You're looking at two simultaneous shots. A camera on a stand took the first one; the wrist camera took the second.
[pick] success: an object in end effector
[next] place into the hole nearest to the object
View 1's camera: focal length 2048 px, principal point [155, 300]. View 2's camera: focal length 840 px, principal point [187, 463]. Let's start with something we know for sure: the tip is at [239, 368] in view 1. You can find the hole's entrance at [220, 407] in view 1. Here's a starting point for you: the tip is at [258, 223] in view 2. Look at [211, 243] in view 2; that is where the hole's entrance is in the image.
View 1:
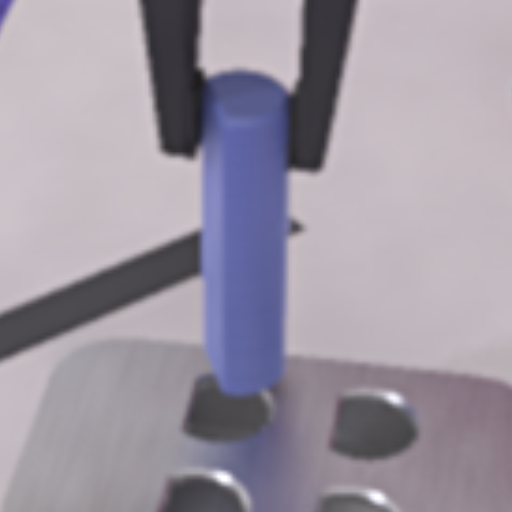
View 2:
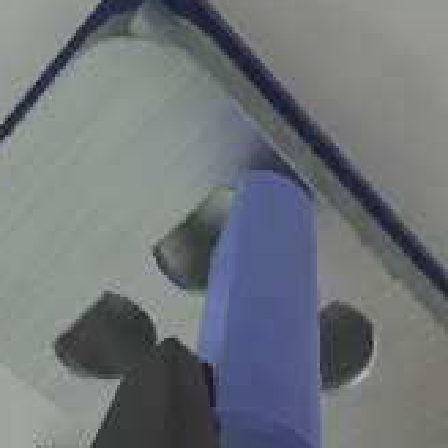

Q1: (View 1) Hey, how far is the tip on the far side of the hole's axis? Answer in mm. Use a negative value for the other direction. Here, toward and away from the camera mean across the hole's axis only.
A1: 9.7
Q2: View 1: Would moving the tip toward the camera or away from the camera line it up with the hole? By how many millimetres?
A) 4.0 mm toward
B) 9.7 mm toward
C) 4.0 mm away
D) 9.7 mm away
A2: B
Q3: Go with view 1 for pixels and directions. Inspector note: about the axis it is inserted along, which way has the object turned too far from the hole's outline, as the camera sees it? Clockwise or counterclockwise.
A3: counterclockwise
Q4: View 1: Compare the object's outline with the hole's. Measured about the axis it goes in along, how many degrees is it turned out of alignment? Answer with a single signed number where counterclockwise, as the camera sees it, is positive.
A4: +25 degrees
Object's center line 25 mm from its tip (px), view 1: [239, 279]
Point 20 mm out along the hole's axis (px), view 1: [220, 336]
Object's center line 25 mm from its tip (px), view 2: [252, 291]
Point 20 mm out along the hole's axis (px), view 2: [202, 295]
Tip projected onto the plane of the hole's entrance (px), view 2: [259, 216]
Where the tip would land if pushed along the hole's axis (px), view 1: [238, 378]
